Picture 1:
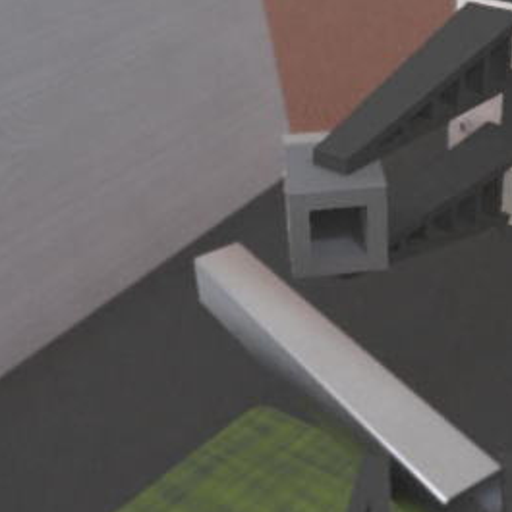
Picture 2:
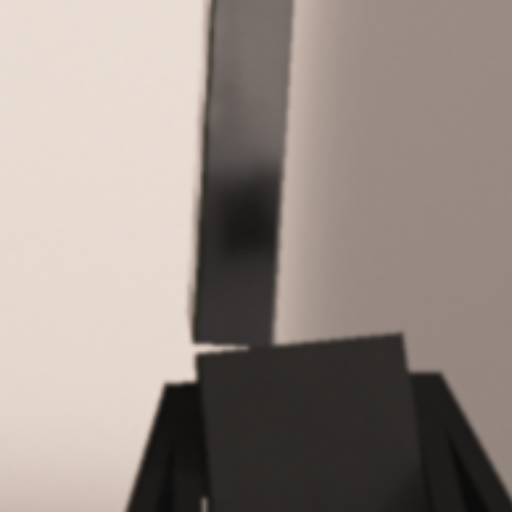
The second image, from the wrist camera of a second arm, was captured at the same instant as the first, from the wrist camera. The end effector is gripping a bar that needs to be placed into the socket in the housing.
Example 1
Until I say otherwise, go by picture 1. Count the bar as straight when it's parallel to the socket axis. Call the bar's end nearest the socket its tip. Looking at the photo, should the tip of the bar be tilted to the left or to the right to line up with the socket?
To the right.

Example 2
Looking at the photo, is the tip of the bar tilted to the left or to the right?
To the left.

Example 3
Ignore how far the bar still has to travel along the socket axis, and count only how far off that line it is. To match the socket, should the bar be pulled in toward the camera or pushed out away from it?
Pulled in

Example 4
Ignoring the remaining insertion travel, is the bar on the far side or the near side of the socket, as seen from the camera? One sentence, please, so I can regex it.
It is on the far side.

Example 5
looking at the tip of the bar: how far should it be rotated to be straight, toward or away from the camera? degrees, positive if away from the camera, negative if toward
-7°

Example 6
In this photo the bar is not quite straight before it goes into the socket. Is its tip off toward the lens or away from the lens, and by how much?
Away from the lens, 7°
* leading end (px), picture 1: (220, 272)
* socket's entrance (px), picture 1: (339, 232)
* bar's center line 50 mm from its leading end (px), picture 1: (348, 393)
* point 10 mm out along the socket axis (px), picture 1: (344, 261)
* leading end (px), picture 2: (229, 328)
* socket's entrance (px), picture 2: (291, 344)
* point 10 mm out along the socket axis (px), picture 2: (280, 244)
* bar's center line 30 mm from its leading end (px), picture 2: (243, 84)
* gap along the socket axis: 2.8 mm
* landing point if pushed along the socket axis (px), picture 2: (231, 352)
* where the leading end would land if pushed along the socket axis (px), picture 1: (220, 264)

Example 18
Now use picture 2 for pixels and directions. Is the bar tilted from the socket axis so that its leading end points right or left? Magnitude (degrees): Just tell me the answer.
left, 9°

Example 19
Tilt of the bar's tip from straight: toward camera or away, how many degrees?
Away, 25°

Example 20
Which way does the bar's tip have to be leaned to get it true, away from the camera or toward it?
Toward
